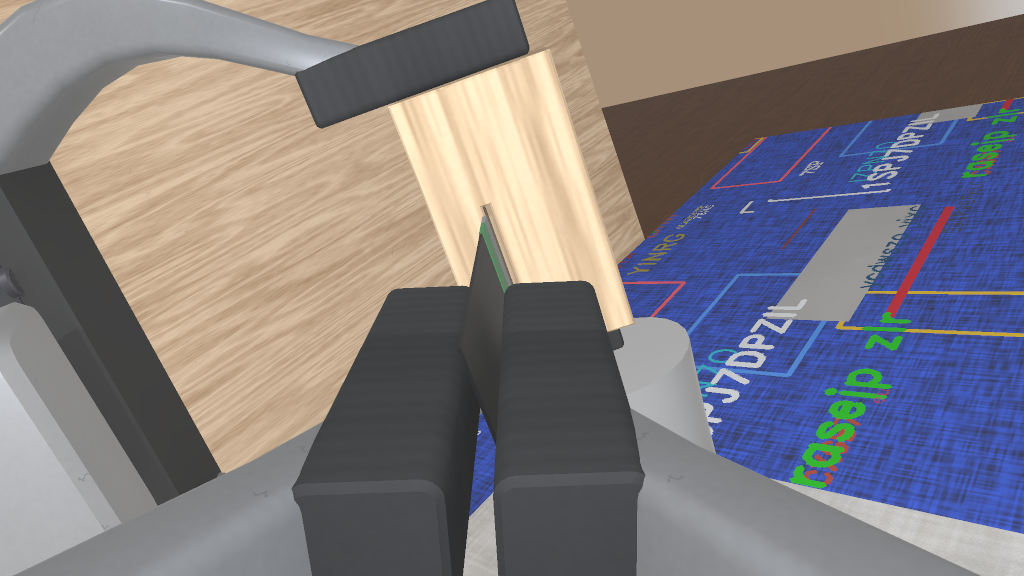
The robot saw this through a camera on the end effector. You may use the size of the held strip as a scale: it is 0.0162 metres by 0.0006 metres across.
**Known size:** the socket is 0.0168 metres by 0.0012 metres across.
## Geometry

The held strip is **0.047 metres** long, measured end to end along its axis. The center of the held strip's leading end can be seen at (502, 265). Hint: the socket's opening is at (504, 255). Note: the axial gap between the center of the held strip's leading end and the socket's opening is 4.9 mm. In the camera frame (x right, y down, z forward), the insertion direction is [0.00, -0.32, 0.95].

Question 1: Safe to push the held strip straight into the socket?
Yes. It's lined up and straight, so guide it straight in.
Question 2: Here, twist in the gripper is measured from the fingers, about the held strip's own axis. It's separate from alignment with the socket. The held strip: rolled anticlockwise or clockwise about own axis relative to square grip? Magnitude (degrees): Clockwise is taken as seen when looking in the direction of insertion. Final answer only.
Anticlockwise, 16°
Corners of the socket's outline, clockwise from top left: (482, 207), (489, 204), (524, 301), (517, 304)
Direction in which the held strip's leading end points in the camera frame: [0.00, -0.32, 0.95]
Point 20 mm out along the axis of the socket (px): (501, 300)
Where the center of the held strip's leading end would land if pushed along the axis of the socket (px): (503, 256)
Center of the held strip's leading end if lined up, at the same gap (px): (503, 265)
